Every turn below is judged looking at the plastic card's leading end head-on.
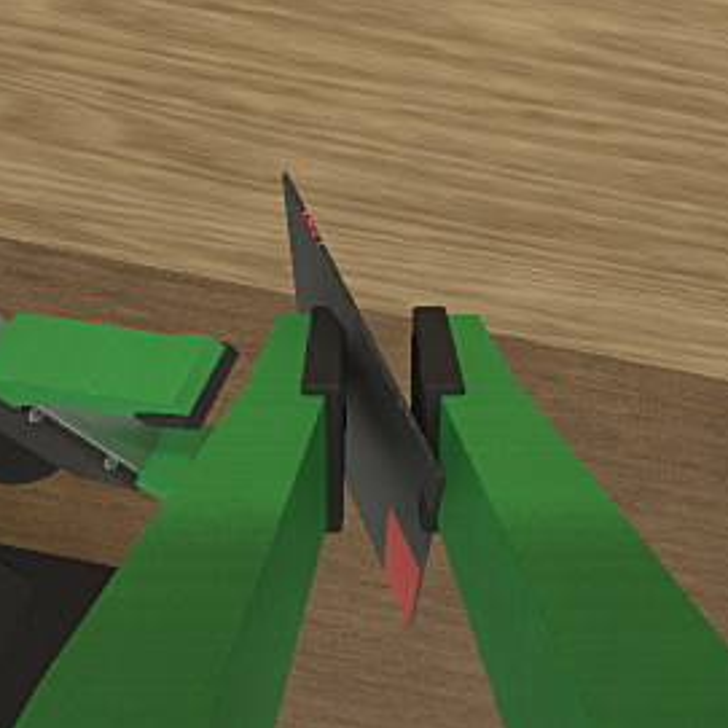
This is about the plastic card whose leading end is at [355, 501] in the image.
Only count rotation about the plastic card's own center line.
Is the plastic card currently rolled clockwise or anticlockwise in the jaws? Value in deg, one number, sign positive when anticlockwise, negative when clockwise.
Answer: -24.7
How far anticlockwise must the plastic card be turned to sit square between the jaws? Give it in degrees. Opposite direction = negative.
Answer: 24.7
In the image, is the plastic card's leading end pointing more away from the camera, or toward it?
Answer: Away
